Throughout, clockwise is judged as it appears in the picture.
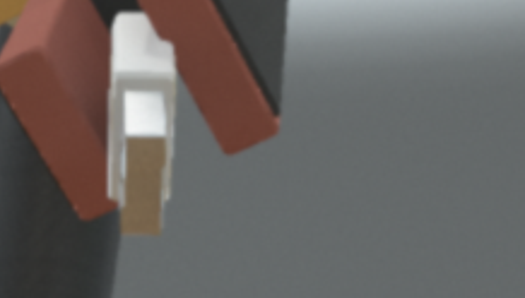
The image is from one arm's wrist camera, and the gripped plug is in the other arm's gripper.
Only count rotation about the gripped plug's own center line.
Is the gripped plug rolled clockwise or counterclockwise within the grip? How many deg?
Clockwise, 32°
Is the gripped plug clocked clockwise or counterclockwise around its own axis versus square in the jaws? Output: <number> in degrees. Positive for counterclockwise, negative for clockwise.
-32
